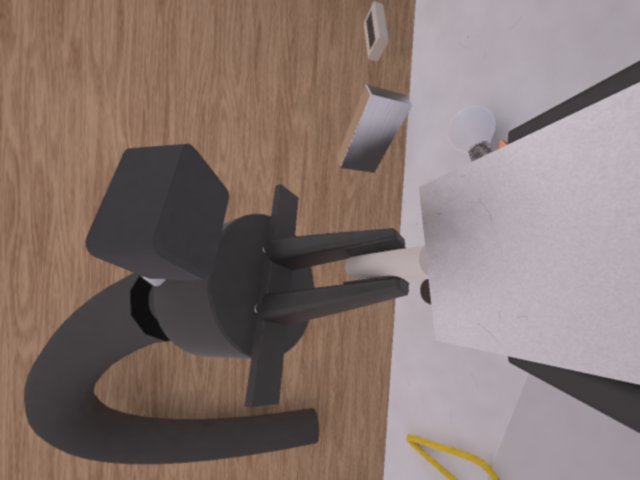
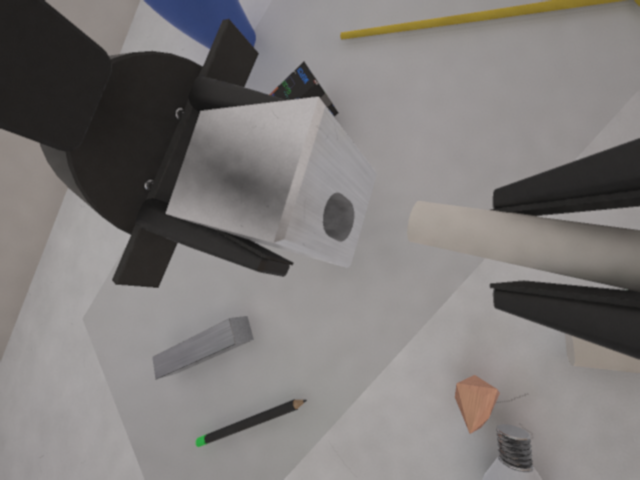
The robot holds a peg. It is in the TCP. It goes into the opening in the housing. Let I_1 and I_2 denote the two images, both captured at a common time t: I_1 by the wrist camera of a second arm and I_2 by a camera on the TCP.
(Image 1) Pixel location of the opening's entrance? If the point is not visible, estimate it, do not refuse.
x=482, y=242

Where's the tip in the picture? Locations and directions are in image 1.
x=436, y=261

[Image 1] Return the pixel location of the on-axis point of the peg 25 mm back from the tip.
x=390, y=265

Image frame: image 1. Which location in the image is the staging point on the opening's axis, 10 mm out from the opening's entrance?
x=452, y=247

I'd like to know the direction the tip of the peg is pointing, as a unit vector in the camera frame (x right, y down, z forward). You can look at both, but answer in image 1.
[0.43, -0.11, -0.90]

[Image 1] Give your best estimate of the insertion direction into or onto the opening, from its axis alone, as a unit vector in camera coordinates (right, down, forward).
[0.40, -0.14, -0.90]

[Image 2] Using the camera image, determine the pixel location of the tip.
x=418, y=222

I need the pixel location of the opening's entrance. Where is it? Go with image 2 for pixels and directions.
x=340, y=218

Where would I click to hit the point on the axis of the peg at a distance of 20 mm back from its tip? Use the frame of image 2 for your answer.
x=504, y=237

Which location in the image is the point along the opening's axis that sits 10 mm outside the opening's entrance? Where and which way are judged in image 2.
x=370, y=223

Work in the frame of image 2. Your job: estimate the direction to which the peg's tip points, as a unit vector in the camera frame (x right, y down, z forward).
[-0.80, -0.23, 0.56]

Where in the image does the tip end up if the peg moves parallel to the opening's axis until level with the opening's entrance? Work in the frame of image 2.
x=349, y=211

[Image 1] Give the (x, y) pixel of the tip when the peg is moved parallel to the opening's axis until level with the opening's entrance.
x=495, y=254

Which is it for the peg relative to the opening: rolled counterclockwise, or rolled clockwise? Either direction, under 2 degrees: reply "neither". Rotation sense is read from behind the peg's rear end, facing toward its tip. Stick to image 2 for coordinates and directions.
Counterclockwise

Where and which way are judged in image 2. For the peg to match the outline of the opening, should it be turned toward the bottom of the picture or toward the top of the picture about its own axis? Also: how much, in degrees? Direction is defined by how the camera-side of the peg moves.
12.9 degrees up

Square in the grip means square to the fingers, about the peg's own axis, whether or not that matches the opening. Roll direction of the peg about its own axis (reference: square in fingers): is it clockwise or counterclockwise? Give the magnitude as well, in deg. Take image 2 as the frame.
0.6 degrees counterclockwise

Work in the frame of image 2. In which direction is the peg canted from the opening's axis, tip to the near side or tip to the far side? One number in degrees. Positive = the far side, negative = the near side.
1.6

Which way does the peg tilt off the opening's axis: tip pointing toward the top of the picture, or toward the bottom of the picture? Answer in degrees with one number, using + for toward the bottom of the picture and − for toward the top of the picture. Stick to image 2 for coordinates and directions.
-1.4

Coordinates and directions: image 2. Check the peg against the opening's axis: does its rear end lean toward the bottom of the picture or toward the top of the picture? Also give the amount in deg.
1.4 degrees down

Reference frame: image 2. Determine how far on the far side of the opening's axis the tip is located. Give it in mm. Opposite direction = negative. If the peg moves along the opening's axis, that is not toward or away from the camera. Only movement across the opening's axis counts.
5

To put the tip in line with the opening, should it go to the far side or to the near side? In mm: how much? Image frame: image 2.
5 mm to the near side

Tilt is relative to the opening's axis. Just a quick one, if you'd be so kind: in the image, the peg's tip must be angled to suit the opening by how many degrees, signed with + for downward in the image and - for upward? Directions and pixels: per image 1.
-1.8°

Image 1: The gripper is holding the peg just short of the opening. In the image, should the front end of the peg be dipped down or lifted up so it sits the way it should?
up

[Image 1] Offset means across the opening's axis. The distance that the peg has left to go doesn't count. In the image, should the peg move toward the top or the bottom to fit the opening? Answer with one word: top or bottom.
top

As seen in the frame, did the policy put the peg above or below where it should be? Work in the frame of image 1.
Below
